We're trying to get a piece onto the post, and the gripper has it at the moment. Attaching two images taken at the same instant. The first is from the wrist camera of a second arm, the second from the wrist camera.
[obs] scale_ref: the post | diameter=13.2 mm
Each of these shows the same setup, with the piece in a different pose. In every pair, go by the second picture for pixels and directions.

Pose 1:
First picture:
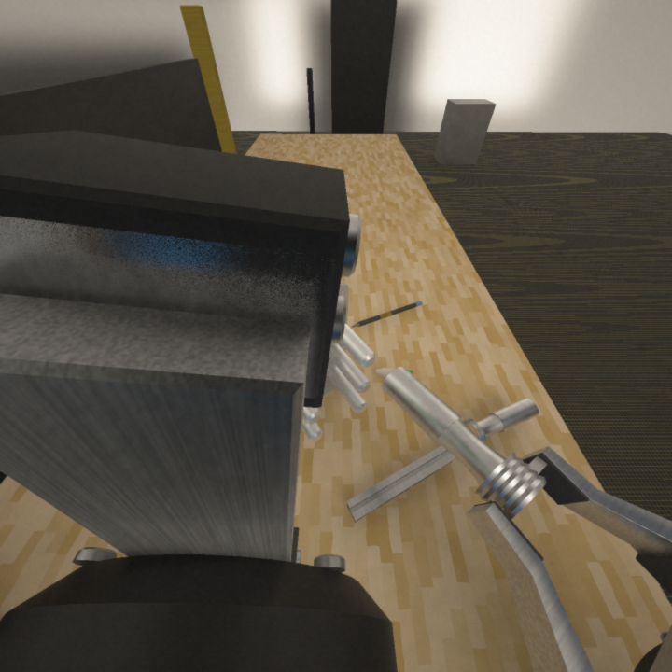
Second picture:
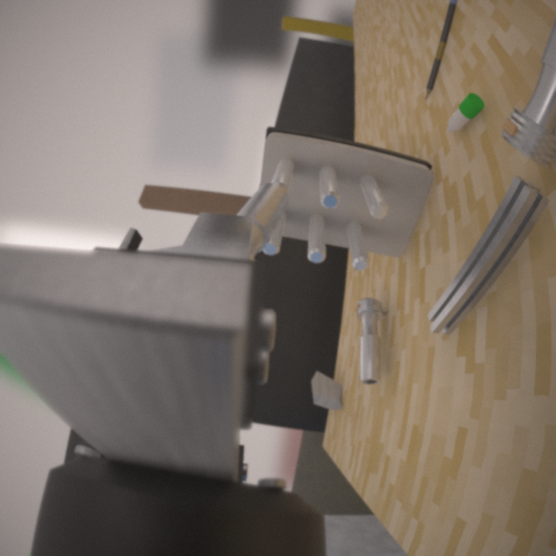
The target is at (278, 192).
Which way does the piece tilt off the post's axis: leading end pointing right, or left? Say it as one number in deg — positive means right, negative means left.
+8
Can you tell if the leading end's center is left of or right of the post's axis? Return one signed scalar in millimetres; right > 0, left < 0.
-2
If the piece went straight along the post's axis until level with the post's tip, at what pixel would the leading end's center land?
(276, 186)

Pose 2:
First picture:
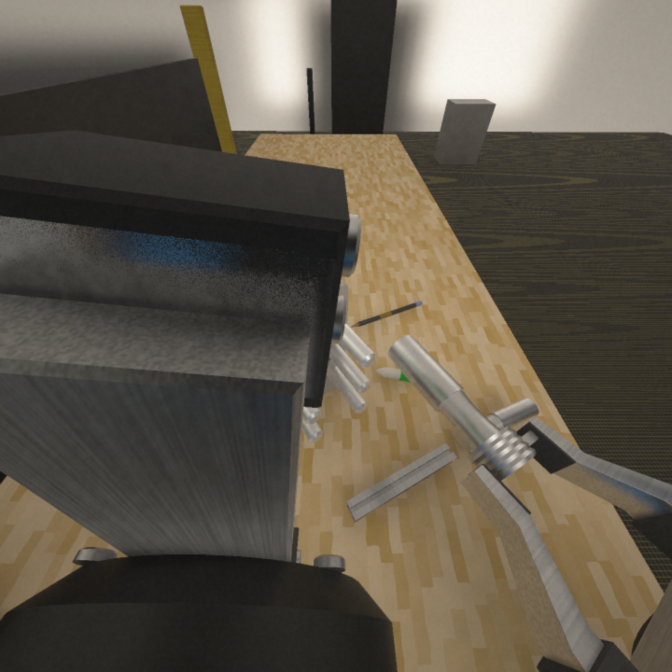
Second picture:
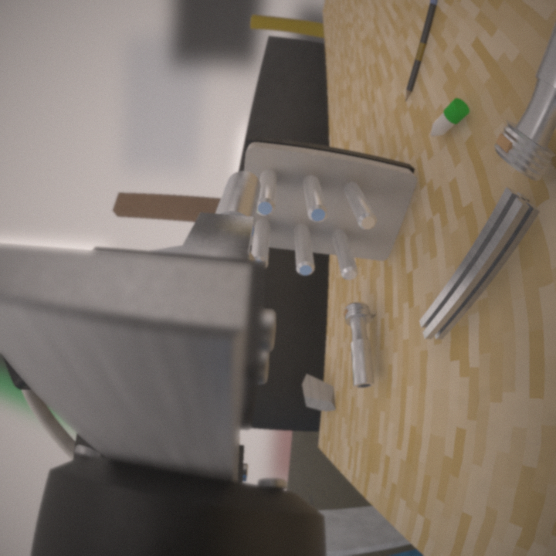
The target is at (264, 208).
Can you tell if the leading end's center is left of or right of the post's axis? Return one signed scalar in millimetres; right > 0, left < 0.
-15
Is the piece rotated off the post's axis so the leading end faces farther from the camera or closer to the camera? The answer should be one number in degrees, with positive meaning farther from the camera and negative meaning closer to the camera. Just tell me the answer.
-4
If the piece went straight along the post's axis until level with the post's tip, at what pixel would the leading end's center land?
(245, 181)
